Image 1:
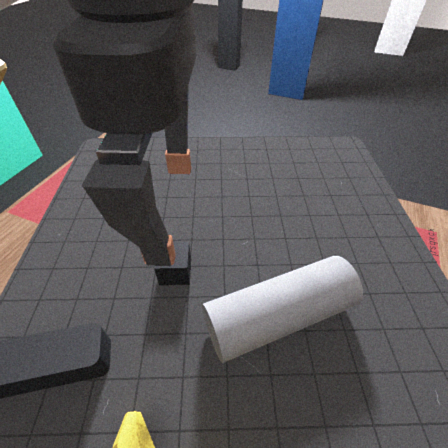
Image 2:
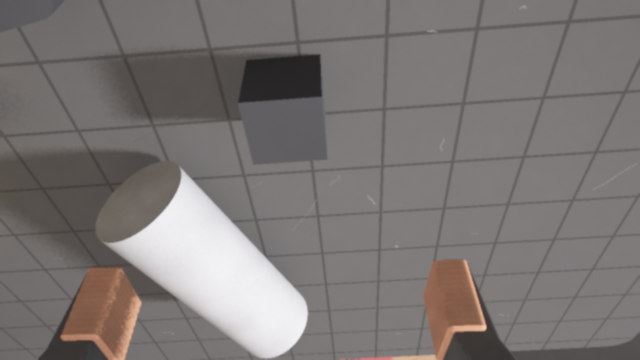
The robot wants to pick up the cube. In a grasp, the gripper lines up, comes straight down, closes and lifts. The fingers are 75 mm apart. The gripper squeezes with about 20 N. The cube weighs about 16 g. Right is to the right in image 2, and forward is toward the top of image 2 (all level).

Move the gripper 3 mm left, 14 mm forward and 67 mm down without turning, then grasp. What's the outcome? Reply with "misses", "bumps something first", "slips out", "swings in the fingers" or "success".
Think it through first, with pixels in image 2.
Open fingertips: [167, 91] and [389, 86]
Their height above the table: 12 mm
Way in: clear.
The fingers overlap it by 14 mm from their tips.
Width at the pads: 26 mm
Once gripped, the pads press on it head-on.
Weight: about 16 g
Center of mass: [286, 109], 9 mm horizontally from the middle of where it's gripped
The pads can hold that.
Answer: success

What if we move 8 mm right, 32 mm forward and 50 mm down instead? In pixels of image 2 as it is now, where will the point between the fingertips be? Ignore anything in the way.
[310, 65]

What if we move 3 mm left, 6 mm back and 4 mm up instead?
[271, 309]
